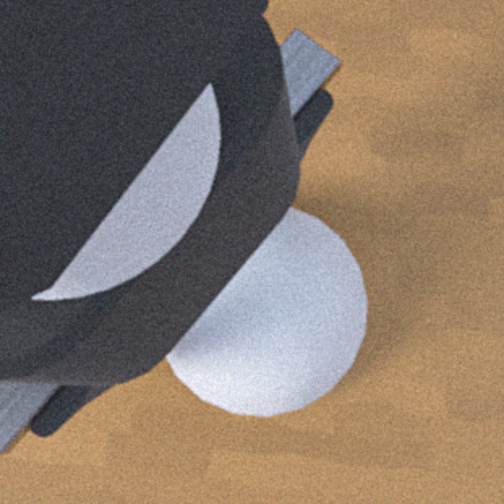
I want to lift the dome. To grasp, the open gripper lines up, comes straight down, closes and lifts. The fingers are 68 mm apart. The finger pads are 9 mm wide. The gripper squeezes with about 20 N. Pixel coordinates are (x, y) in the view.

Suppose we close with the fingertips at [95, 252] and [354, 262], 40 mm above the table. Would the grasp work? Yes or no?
No
